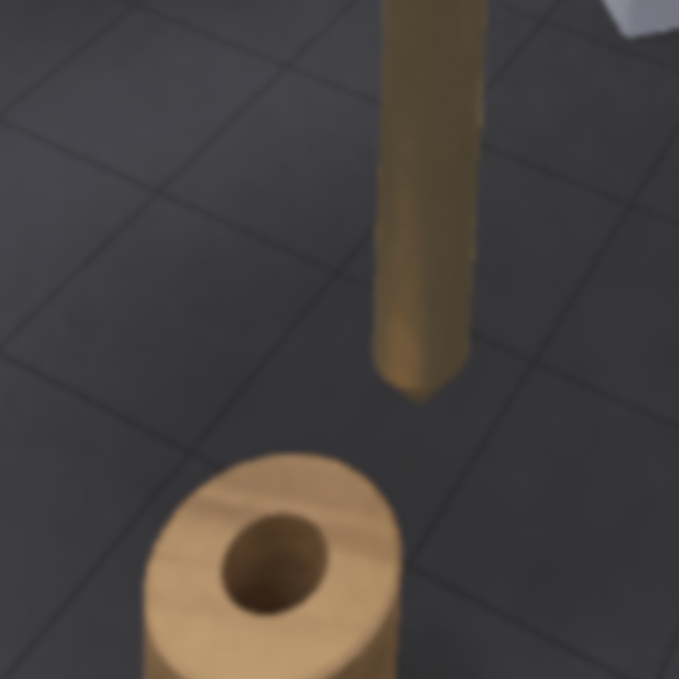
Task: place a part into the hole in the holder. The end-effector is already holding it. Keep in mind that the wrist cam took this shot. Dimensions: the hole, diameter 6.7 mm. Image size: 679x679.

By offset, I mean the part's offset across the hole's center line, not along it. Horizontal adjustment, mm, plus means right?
-9.0 mm
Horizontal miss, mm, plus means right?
9.0 mm
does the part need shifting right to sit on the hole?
no
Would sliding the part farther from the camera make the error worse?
Yes
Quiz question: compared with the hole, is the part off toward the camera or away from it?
Away from it
